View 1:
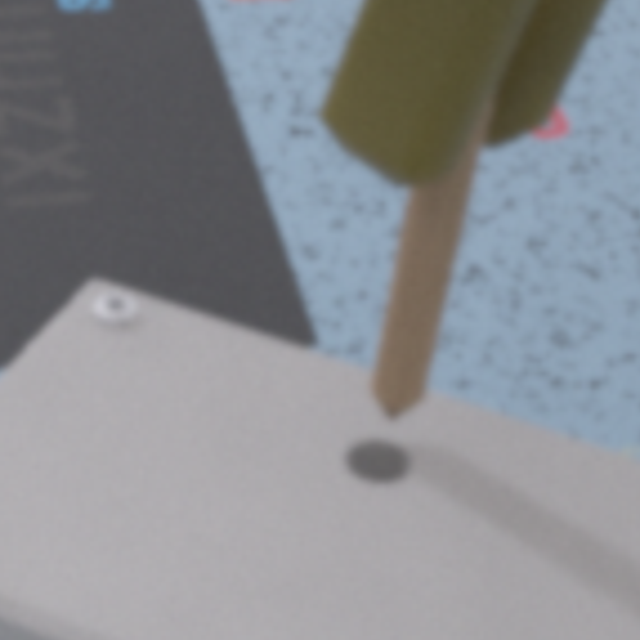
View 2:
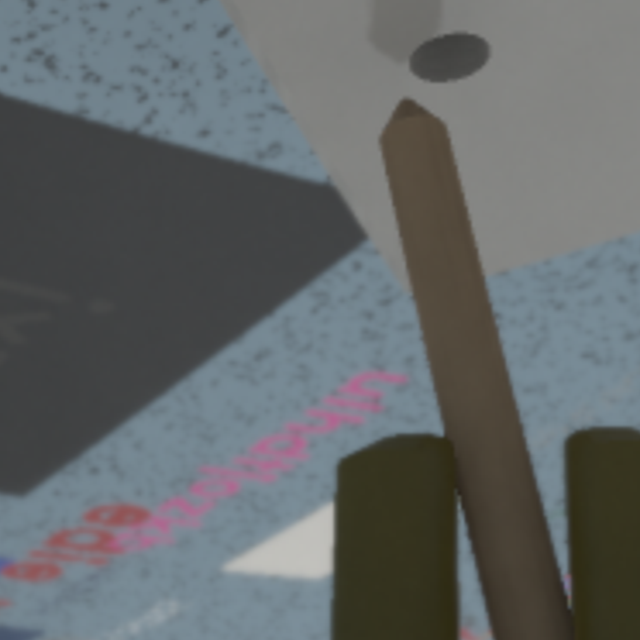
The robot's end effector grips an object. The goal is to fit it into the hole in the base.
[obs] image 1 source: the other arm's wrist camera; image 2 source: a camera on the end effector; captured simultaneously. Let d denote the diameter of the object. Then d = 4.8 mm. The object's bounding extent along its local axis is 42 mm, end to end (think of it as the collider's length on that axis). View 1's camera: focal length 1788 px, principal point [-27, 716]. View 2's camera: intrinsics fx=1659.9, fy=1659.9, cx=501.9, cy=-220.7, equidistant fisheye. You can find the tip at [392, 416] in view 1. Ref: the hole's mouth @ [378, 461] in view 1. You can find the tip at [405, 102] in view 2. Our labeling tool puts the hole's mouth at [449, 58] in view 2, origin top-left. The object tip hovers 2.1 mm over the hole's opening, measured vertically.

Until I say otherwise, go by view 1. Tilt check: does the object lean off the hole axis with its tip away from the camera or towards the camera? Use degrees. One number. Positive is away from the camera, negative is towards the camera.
1.3

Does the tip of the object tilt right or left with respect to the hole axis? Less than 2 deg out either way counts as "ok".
ok

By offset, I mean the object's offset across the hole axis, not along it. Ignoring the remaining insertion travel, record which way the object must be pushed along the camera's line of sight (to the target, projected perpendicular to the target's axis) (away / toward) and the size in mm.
Toward, 3.9 mm

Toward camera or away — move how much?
3.9 mm toward the camera.
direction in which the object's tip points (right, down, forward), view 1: [0.02, 0.64, 0.77]
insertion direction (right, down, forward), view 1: [0.03, 0.66, 0.75]
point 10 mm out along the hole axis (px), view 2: [478, 178]
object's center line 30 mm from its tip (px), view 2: [499, 494]
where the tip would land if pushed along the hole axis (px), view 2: [400, 78]
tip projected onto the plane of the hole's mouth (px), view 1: [388, 434]
